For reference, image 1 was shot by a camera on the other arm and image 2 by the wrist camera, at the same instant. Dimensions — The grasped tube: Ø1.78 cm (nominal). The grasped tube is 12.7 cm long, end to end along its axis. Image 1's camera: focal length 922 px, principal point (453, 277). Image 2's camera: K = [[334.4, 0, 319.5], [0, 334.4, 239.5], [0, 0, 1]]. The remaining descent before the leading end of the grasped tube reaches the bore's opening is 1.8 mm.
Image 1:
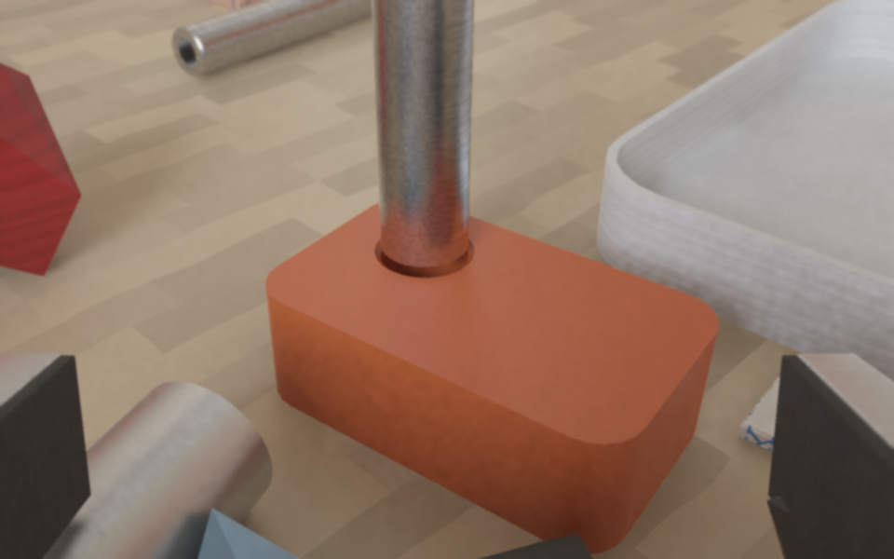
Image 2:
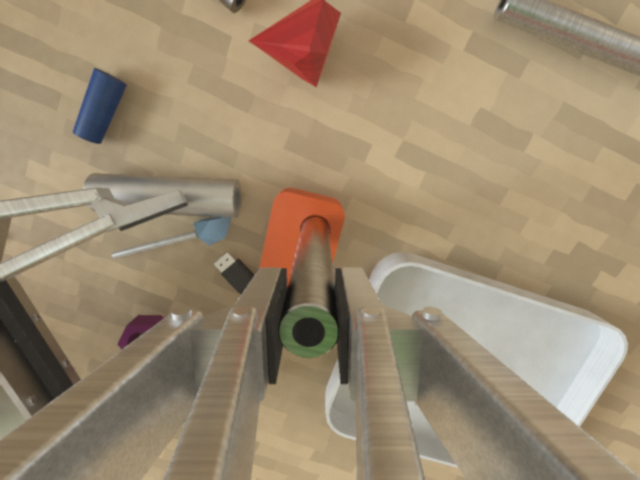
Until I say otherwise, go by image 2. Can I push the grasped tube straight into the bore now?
Yes. It's lined up and straight, so guide it straight in.
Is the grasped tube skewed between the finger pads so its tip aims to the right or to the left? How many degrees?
0°
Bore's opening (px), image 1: (424, 250)
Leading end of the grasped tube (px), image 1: (424, 242)
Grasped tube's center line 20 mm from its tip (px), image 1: (424, 153)
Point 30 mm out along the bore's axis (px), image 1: (425, 112)
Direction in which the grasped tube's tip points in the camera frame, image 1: [-0.01, 0.83, 0.56]
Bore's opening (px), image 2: (315, 229)
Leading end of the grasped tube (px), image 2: (315, 230)
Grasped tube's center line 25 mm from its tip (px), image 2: (314, 240)
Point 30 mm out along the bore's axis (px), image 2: (314, 242)
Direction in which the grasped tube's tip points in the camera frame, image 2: [0.00, -0.26, 0.97]
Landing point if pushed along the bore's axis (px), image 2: (315, 229)
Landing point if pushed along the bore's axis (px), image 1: (424, 250)
